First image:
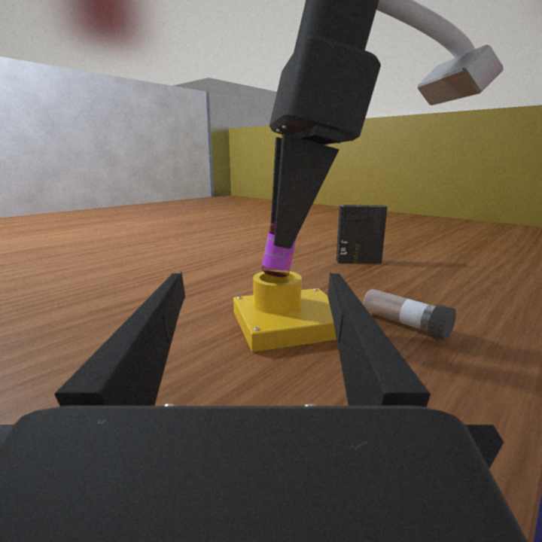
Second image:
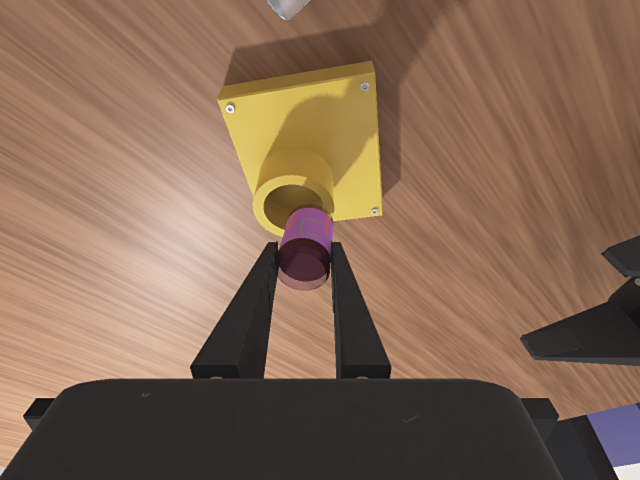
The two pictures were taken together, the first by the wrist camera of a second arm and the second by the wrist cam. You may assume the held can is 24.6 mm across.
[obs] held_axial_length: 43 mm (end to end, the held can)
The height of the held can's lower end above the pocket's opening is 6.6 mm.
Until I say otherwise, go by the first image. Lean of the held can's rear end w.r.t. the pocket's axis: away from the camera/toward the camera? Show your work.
If it were straight, the held can would be seen about 72° from end-on
It's seen about 78° from end-on
Its rear end leans 78 - 72 = 6° away from the camera, so its leading end points toward the camera
Final answer: Away

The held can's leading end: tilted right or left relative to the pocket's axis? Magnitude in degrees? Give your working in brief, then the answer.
Leading end at (274, 273)
20 mm back along its center line: (279, 251)
If it were straight, that would be at (274, 251)
The difference has a component of 4.4 px right
At about 1.16 px/mm, that's 4.4 / 1.16 = 3.8 mm
Its rear end leans asin(3.8 / 20) = 11° that way, so its leading end points left
Final answer: 11 degrees left

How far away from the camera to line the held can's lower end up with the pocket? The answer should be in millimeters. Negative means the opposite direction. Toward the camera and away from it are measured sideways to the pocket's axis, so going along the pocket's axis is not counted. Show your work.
The first image: leading end at (274, 273), pocket at (277, 277)
The second image: leading end at (311, 222), pocket at (293, 209)
Let g be the gap along the axis, d the offset away from the first image's camera, and s the offset to the right in the first image
s ≈ -2.4 mm
In the first image it looks 3.1 mm out along the axis: 0.95 g + 0.32 d = 3.1
In the second image it looks 9.8 mm across the axis (right is positive): -1.0 d + 0.02 s = 9.8
Solving: g = 6.6 mm, d = -9.8 mm
Final answer: 9.8
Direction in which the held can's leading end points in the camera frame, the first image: [-0.19, 0.96, 0.21]
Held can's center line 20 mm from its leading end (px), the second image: (307, 243)
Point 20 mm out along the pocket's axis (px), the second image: (291, 234)
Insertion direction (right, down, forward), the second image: [0.00, -0.70, 0.71]
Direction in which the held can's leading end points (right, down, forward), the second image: [0.07, -0.54, 0.84]
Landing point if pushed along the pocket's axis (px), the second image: (311, 214)
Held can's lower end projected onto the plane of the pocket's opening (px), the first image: (274, 280)

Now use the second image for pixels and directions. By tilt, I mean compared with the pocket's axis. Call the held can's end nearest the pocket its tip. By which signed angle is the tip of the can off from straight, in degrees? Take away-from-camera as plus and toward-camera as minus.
+11°

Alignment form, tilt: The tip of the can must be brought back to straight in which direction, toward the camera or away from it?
The tip must be brought back 11° toward the camera.
